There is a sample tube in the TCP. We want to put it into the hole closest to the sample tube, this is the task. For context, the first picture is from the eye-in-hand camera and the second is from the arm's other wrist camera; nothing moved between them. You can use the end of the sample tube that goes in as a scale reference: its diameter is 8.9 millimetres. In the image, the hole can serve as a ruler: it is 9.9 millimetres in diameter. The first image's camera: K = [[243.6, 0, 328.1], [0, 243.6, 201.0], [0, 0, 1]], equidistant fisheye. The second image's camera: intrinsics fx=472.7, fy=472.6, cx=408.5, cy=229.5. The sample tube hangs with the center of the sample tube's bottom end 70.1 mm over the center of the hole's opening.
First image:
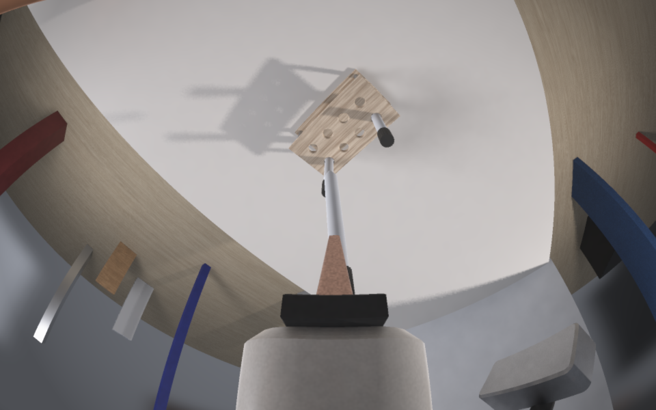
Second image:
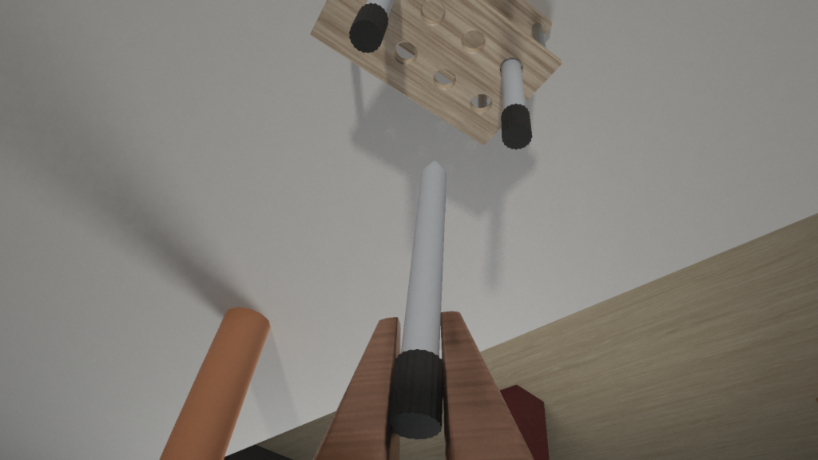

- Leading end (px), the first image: (330, 171)
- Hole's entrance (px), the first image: (327, 133)
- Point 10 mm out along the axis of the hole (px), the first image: (327, 137)
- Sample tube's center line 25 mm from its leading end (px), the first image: (332, 192)
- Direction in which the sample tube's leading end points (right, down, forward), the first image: [-0.05, -0.64, 0.77]
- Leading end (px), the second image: (434, 163)
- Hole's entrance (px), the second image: (444, 79)
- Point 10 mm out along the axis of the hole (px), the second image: (443, 89)
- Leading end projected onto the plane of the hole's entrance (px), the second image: (445, 72)
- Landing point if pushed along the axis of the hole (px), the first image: (331, 134)

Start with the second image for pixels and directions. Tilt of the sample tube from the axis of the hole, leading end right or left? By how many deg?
1 degree left

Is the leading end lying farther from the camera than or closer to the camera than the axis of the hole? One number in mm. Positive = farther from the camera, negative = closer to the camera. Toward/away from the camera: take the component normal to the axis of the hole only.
-3.5

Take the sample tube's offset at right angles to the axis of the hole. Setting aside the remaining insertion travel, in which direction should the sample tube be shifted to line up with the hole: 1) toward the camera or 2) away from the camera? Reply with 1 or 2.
2

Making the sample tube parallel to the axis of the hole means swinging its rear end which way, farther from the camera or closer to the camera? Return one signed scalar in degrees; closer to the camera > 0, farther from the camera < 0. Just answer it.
-4

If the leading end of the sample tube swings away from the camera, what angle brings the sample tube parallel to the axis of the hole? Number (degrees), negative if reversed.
-4
